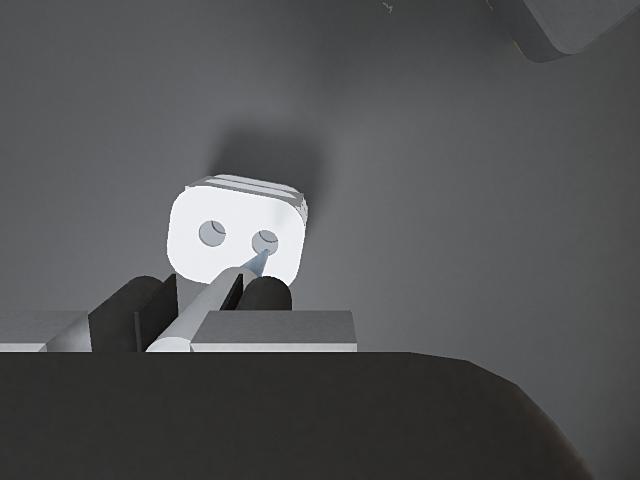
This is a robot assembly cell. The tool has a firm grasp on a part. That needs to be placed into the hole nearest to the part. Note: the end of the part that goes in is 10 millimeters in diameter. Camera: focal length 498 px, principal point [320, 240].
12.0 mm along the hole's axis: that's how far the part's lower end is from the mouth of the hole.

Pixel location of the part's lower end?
[266, 251]
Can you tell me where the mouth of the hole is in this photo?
[265, 243]
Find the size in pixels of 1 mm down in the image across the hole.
2.6
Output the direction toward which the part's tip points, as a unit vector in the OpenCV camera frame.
[0.09, -0.23, 0.97]
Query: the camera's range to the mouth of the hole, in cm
19.0 cm
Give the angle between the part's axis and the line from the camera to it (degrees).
18°
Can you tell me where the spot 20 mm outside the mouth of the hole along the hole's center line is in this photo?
[258, 257]
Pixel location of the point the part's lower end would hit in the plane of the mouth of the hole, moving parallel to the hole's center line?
[270, 243]
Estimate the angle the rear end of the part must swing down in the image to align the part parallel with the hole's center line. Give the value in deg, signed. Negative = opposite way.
0
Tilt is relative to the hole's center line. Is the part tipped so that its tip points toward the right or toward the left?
Its tip points toward the right.
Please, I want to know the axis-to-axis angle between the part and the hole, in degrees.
5°
